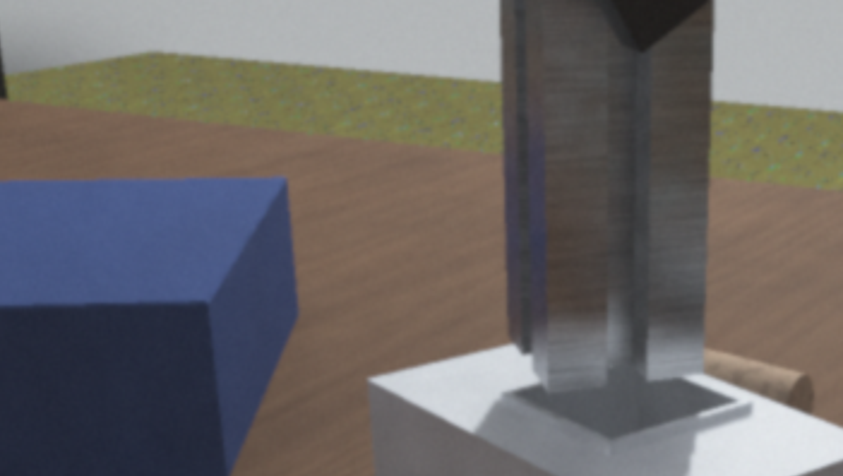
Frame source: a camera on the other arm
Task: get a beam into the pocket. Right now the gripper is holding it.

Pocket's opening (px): (625, 397)
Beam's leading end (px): (603, 354)
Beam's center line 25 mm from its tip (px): (603, 229)
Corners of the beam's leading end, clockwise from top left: (507, 335), (651, 320), (703, 374), (548, 392)
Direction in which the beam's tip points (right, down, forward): [-0.03, 0.91, 0.41]
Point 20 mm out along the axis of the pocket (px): (625, 296)
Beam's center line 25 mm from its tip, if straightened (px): (601, 227)
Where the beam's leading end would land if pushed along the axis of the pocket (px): (603, 387)
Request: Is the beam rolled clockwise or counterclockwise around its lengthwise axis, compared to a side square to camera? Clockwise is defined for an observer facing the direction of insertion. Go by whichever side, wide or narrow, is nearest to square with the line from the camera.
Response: Counterclockwise
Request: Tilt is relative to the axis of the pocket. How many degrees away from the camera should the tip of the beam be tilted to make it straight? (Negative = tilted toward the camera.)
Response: -3°
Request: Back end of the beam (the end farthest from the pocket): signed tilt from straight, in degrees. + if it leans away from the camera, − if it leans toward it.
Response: -3°
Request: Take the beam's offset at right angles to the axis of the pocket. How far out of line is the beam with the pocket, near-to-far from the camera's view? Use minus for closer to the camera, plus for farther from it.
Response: +5.8 mm
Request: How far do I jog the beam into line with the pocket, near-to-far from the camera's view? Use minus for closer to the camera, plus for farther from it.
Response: -5.8 mm
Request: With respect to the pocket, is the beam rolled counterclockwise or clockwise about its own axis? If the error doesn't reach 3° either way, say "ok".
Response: Clockwise
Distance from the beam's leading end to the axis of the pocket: 7.2 mm
